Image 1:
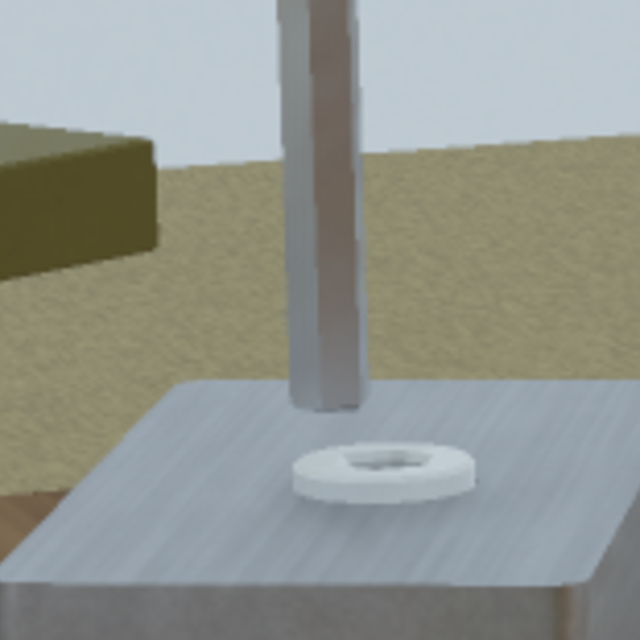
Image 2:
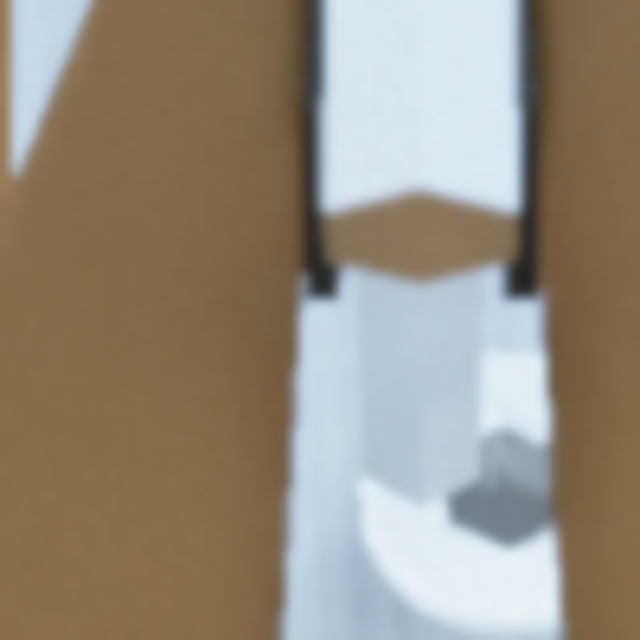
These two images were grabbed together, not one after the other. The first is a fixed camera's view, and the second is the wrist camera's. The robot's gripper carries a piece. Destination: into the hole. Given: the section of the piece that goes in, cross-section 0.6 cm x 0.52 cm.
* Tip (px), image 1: (330, 405)
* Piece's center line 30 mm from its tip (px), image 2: (420, 135)

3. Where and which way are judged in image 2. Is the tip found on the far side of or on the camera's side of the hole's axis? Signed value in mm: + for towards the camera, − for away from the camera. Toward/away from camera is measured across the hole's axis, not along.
0.4

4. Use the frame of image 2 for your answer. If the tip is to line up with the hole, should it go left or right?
Right

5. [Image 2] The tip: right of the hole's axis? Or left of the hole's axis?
Left
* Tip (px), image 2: (421, 448)
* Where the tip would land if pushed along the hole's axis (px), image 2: (422, 488)

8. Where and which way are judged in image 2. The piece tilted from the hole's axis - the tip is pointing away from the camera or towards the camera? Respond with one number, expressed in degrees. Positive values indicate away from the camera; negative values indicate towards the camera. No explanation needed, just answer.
2.4

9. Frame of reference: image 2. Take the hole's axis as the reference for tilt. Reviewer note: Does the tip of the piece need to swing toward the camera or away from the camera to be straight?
The tip needs to swing 2.4° toward the camera.
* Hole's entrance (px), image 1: (383, 459)
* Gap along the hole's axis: 4.0 mm
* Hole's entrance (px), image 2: (505, 481)

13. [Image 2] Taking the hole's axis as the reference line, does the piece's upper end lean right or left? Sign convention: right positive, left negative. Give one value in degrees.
0.5
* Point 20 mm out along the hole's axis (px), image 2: (508, 270)
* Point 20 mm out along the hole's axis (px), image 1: (375, 184)
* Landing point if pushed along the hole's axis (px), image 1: (331, 459)
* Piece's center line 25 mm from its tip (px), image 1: (319, 61)

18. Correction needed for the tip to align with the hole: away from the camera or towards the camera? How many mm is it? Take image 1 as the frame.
Towards, 0.5 mm
